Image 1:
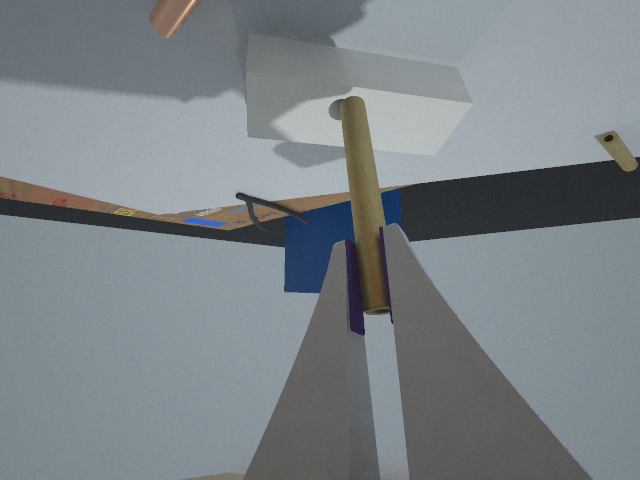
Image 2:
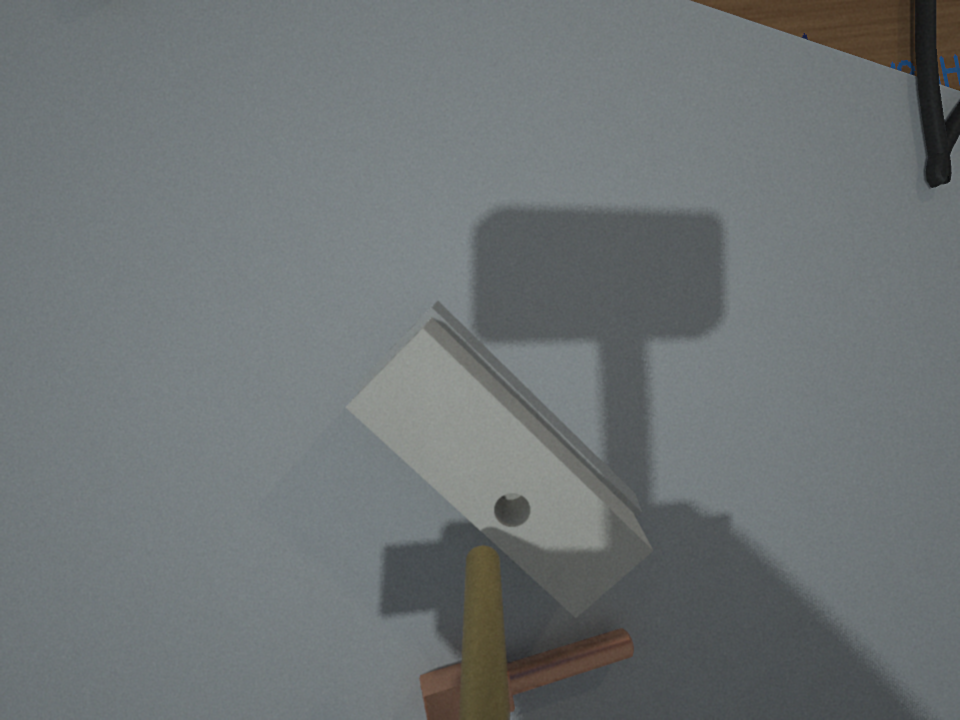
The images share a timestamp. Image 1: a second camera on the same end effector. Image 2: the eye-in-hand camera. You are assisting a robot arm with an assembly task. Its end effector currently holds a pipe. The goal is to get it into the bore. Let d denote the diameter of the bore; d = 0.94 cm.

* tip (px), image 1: [352, 106]
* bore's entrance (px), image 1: [341, 109]
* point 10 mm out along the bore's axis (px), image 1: [343, 129]
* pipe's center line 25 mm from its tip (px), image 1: [361, 167]
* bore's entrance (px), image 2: [512, 510]
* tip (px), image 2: [482, 561]
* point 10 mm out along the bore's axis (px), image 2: [513, 529]
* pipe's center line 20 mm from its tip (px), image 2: [483, 613]
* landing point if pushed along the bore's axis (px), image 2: [483, 537]
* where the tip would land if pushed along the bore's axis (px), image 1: [348, 83]
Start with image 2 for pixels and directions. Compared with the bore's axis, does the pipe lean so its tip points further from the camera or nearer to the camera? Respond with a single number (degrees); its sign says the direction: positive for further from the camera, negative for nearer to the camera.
0
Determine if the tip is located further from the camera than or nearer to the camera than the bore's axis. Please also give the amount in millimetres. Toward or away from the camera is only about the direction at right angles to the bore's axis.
7 mm further
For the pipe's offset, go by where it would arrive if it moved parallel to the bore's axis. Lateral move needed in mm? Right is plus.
8 mm
